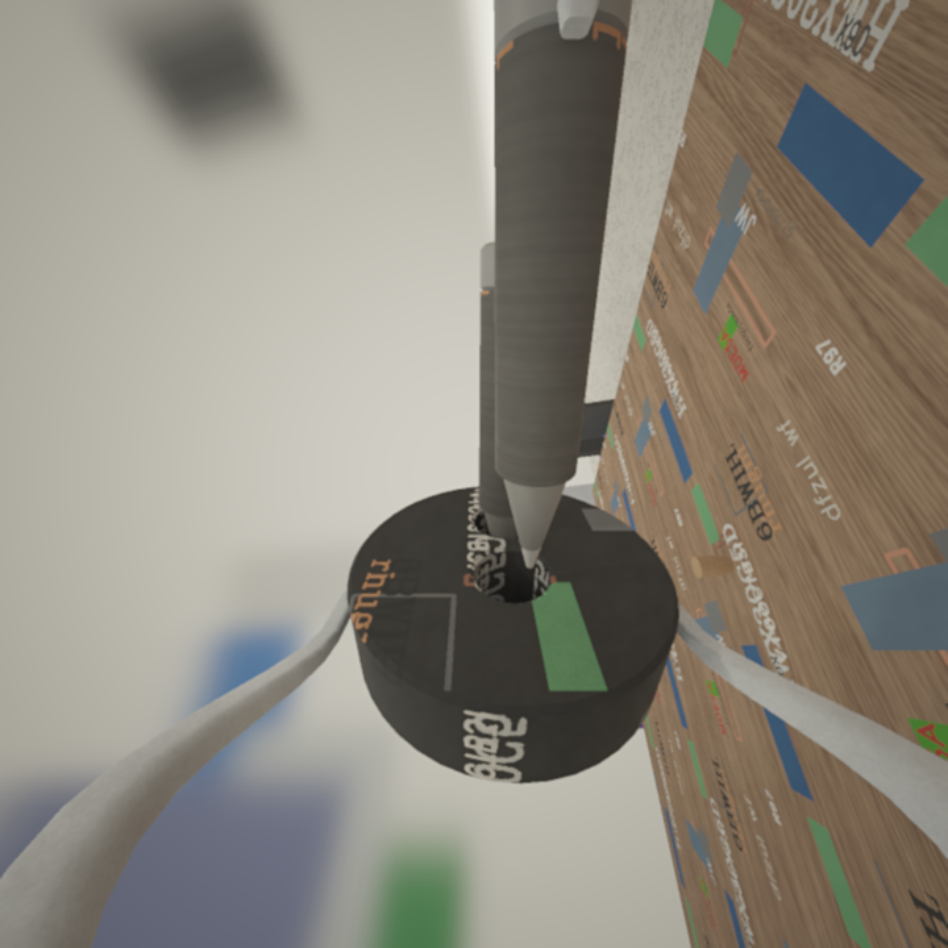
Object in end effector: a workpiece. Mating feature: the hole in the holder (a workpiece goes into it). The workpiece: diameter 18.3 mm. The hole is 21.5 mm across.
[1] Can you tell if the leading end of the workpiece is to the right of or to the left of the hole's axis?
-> right

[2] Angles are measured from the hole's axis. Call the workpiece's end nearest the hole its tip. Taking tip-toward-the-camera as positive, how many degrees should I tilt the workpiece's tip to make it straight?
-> 3.1 degrees

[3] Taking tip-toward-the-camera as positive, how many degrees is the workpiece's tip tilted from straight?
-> -3.1 degrees

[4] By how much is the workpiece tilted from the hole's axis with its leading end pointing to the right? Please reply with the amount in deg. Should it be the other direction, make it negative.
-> 1.4

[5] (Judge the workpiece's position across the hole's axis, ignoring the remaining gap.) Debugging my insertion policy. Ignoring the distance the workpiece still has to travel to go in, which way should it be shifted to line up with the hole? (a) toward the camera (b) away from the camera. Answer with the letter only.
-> b

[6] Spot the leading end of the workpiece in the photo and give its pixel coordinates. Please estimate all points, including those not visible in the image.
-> (529, 565)

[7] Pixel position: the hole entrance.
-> (511, 571)

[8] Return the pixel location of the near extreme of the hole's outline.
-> (509, 599)

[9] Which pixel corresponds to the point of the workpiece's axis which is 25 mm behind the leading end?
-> (534, 485)

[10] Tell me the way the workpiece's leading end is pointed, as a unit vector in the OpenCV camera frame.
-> [0.03, 0.88, 0.47]

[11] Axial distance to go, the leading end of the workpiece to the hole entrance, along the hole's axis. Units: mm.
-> 4.7 mm

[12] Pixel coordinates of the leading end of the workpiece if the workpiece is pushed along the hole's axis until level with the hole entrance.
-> (528, 579)
